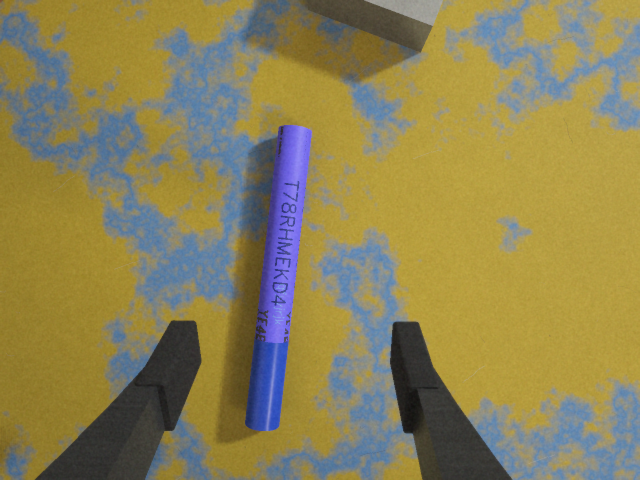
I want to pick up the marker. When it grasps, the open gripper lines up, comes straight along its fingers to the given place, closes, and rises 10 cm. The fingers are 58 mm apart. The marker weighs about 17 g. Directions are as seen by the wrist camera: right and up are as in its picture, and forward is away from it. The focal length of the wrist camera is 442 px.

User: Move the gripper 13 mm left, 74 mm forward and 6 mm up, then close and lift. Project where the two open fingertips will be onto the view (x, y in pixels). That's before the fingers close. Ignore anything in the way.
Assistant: (214, 292) and (337, 293)

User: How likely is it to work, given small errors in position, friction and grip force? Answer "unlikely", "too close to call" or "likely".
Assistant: likely
